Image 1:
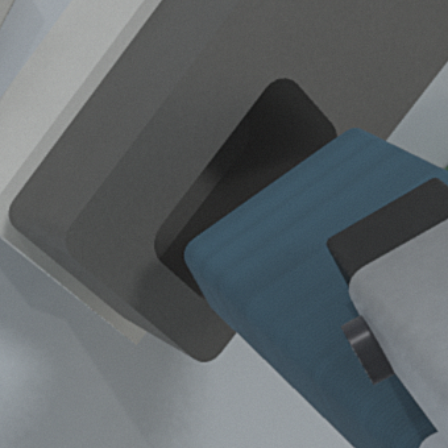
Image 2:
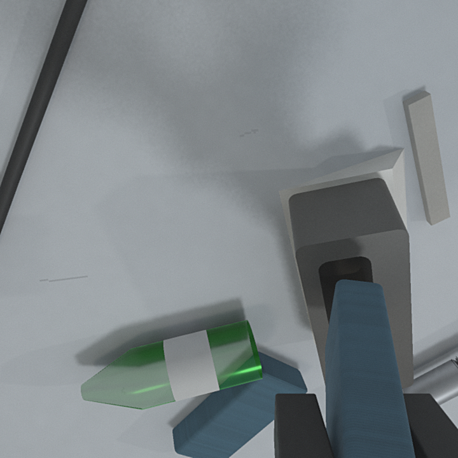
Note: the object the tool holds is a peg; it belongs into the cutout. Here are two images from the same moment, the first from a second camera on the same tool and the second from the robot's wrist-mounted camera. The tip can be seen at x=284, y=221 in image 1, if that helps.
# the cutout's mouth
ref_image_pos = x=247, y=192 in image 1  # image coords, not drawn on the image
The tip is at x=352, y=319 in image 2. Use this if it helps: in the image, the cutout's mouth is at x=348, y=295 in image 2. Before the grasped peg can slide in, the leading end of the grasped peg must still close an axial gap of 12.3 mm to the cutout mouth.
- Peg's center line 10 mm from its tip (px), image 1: x=321, y=247

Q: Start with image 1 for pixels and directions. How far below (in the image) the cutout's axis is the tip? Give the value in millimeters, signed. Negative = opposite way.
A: 3

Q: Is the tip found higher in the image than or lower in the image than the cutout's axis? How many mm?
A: Lower, 3 mm
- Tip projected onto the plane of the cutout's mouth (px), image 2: x=345, y=290

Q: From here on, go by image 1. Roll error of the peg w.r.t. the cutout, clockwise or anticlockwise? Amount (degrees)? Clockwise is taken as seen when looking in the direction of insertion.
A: Clockwise, 15 degrees

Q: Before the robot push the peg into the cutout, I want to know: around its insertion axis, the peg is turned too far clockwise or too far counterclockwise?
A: Too far clockwise
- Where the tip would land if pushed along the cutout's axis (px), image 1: x=239, y=209

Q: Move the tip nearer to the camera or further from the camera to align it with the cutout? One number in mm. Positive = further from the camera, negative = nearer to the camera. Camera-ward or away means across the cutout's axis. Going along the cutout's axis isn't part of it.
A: 0
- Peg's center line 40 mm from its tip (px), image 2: x=362, y=435

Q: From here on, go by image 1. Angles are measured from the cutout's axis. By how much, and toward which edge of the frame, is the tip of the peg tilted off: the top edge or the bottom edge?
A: 12° toward the top edge
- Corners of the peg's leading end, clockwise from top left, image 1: x=182, y=248, x=356, y=125, x=382, y=195, x=216, y=311
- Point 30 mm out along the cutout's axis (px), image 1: x=371, y=221

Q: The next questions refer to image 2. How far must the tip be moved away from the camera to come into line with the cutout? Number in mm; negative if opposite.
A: 3

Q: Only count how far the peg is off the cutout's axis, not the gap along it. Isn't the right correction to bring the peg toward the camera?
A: No
